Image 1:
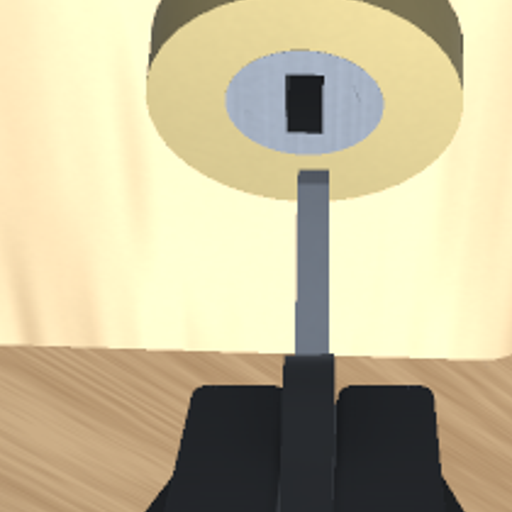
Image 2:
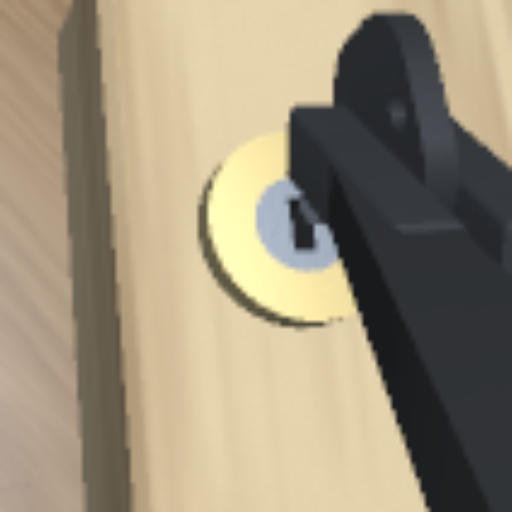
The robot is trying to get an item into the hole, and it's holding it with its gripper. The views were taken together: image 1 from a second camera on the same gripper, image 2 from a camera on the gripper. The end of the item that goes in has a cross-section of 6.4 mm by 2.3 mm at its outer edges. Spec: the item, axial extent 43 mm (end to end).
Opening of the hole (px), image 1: (304, 104)
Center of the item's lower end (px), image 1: (314, 177)
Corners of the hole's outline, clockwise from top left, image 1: (285, 73), (323, 74), (322, 133), (285, 132)
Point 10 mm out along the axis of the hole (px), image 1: (299, 205)
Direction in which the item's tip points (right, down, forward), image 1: [-0.01, -0.84, 0.55]
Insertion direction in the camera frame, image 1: [0.02, -0.82, 0.58]
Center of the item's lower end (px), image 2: (308, 204)
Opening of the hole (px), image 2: (301, 223)
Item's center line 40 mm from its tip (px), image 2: (419, 105)
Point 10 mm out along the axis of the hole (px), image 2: (326, 207)
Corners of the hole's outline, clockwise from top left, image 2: (287, 197), (309, 197), (316, 250), (294, 250)
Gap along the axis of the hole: 6.4 mm
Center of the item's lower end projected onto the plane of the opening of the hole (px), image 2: (293, 215)
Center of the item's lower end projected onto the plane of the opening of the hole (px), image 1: (316, 113)
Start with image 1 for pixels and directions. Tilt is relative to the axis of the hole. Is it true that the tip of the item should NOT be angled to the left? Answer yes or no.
yes
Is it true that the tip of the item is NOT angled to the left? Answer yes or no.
no
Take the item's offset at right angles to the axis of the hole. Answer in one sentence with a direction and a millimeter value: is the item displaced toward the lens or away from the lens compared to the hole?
It is displaced 1.0 mm away from the lens.
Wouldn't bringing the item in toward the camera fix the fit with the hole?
Yes
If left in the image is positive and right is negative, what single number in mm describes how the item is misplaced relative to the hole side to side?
-1.0 mm
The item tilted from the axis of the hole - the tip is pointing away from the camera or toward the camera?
Toward
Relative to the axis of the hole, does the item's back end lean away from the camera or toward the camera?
Away
